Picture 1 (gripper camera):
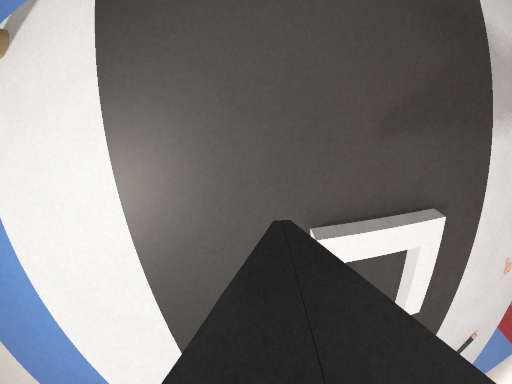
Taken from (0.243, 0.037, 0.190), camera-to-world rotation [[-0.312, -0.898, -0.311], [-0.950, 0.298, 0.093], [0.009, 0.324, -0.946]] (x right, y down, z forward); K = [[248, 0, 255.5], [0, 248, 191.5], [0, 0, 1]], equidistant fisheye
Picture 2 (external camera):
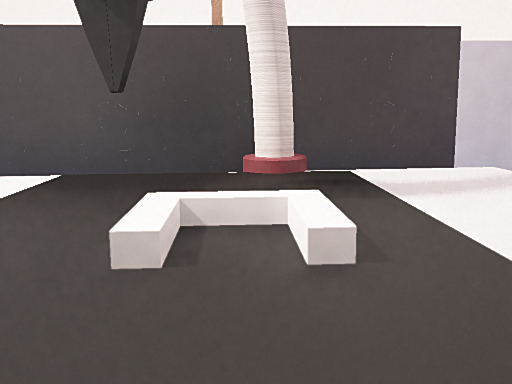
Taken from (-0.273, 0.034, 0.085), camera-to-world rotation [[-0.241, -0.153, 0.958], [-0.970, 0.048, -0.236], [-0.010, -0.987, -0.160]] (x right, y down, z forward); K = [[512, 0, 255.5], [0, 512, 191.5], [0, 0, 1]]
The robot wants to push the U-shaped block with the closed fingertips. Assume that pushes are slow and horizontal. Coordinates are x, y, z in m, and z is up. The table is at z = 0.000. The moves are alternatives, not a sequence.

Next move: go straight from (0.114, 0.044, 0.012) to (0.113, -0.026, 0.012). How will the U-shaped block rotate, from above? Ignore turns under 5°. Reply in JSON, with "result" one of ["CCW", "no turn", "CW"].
{"result": "CW"}

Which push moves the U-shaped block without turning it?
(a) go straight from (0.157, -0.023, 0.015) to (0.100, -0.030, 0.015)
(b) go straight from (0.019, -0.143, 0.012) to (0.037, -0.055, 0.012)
(a)

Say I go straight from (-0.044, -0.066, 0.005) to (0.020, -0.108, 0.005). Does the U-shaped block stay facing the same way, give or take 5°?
No

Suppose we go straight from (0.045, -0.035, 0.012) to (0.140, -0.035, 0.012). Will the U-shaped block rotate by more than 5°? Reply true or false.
false

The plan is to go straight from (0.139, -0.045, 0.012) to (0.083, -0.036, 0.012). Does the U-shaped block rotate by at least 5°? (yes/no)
no

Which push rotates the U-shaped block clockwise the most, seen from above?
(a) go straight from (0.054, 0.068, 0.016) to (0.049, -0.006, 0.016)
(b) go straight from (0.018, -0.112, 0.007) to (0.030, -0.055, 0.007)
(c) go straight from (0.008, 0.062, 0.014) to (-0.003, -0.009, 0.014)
(b)

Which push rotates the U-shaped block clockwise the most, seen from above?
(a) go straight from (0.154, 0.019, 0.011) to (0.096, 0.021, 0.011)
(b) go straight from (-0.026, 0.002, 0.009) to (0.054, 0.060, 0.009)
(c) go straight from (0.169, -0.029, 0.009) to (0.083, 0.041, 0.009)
(b)
